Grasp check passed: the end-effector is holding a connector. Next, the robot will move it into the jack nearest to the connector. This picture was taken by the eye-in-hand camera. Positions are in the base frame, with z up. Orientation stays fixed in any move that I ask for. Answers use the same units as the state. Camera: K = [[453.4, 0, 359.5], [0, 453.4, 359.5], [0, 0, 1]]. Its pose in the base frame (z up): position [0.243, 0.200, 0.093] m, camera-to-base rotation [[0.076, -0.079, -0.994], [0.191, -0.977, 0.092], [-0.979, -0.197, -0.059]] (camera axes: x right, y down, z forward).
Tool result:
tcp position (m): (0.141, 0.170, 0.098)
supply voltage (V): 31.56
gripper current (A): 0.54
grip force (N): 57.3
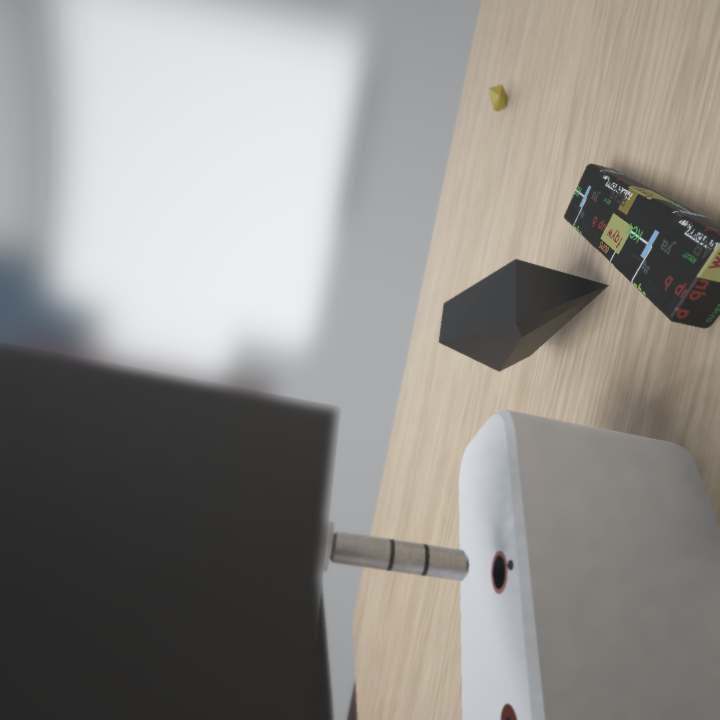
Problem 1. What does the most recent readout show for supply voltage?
31.56 V
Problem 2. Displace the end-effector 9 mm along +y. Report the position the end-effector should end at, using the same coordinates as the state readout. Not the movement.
(0.141, 0.179, 0.098)
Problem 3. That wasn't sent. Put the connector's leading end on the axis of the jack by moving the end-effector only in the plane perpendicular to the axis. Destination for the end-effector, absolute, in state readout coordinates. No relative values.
(0.141, 0.170, 0.098)
